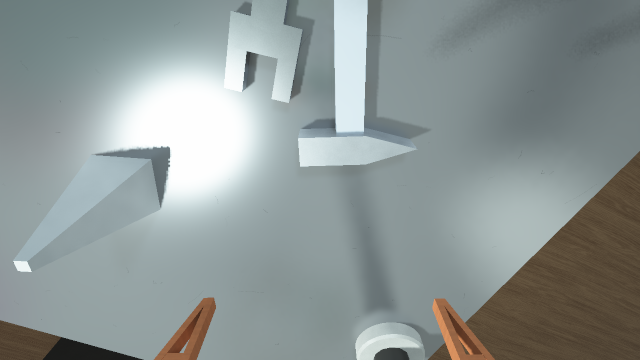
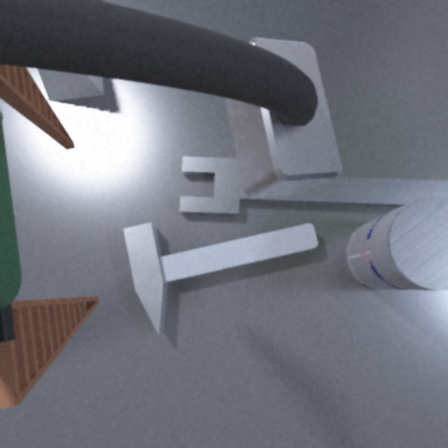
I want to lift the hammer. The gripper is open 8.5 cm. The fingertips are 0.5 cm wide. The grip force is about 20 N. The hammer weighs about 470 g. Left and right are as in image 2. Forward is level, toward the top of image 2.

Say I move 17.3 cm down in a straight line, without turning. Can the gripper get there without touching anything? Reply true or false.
false
